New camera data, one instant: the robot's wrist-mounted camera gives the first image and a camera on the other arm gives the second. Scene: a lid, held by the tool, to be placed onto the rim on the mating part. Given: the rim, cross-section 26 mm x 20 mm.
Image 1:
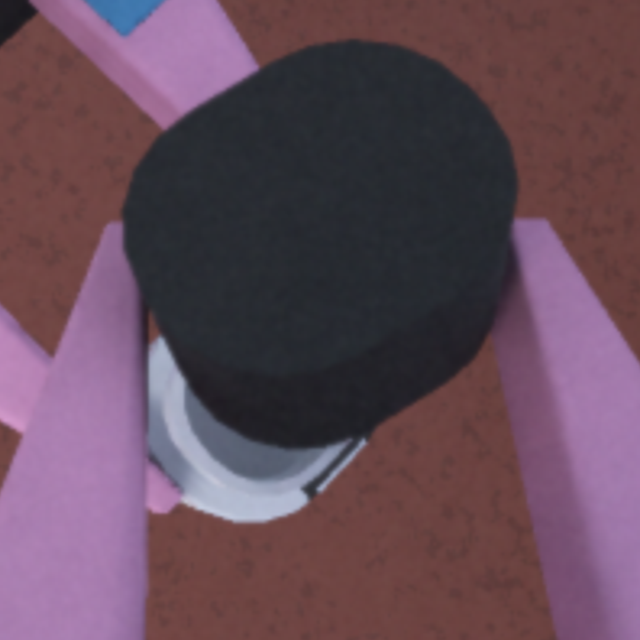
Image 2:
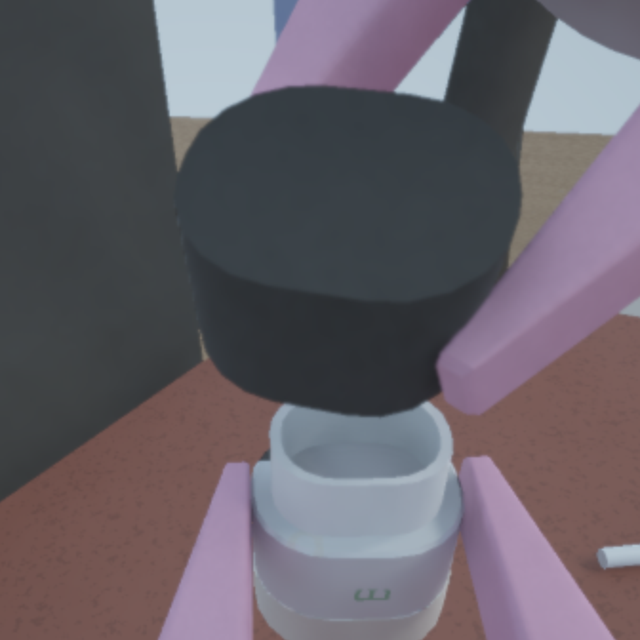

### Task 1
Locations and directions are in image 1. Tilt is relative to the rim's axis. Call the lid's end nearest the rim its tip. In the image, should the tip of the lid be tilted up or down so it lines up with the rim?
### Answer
up

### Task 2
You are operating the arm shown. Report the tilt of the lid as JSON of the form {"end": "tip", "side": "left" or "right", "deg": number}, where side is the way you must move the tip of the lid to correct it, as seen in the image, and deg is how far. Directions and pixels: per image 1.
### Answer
{"end": "tip", "side": "left", "deg": 14}

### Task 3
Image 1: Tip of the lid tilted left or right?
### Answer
Right

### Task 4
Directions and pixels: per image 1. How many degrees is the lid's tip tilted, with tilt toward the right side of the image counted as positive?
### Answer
14°

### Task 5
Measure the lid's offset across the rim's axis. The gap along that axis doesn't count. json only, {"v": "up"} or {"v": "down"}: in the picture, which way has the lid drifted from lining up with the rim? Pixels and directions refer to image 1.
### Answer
{"v": "up"}

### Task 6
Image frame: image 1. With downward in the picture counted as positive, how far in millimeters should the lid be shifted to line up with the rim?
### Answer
+6.8 mm

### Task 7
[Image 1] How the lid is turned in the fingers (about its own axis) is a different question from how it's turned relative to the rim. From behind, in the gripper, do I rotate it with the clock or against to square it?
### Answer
with

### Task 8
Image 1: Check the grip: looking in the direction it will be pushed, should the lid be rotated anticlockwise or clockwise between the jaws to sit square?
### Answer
It should be rotated clockwise between the jaws.

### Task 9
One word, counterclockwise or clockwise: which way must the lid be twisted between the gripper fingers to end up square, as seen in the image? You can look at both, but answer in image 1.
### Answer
clockwise

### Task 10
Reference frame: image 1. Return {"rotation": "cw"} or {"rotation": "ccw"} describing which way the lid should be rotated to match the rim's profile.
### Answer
{"rotation": "ccw"}

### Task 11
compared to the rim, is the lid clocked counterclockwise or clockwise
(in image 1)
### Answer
clockwise

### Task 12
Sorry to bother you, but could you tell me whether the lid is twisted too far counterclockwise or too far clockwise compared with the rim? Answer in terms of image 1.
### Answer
Clockwise
